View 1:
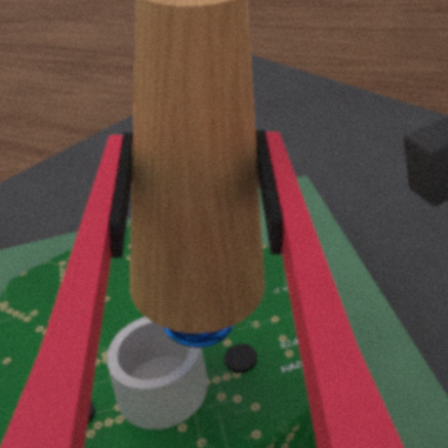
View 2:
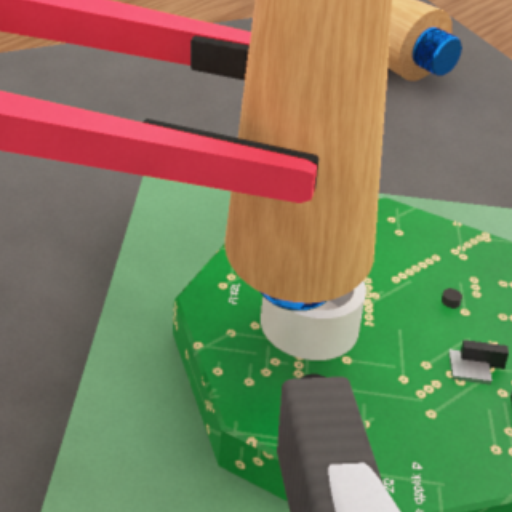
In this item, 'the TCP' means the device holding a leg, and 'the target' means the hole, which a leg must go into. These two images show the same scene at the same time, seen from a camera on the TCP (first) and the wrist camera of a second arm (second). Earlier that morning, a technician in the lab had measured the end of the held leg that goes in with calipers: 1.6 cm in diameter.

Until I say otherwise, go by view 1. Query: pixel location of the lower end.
(197, 321)
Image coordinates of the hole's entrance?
(153, 349)
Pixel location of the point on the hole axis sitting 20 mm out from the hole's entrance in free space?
(138, 277)
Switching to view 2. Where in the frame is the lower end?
(295, 282)
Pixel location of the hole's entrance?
(315, 283)
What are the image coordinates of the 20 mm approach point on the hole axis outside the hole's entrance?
(325, 207)
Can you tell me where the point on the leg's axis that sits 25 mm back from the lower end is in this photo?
(304, 190)
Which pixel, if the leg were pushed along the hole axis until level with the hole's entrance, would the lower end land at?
(291, 314)
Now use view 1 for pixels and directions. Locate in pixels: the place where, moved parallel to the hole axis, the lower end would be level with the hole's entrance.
(203, 352)
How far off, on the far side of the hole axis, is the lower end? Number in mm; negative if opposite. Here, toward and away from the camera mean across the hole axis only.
-4
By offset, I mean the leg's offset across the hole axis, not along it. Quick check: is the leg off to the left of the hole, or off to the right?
It's off to the right.
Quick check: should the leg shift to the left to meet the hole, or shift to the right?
It should shift to the left.
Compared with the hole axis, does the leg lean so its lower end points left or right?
Left
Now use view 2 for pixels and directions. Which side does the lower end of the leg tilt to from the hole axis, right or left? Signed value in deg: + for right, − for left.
1
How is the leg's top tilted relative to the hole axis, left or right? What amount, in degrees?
1° left
